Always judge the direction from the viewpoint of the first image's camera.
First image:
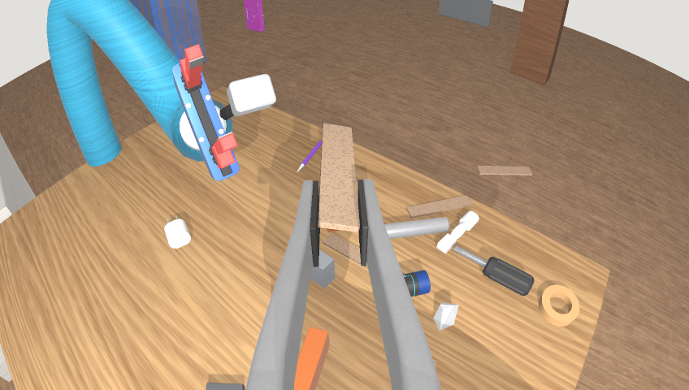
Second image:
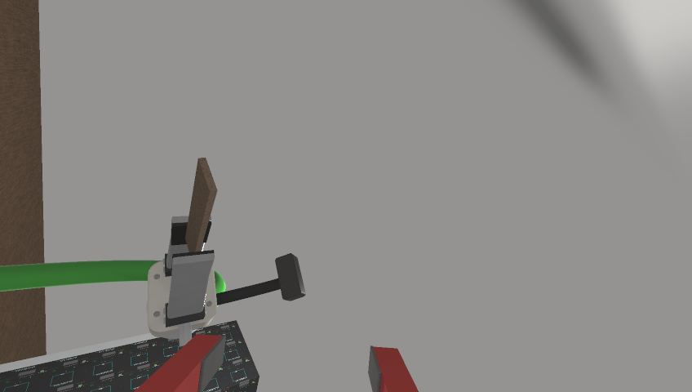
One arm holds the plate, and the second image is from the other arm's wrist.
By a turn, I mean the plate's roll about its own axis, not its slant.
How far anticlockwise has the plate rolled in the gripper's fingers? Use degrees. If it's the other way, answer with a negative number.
-11

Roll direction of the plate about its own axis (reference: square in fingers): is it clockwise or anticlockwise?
clockwise

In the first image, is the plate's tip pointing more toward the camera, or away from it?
away
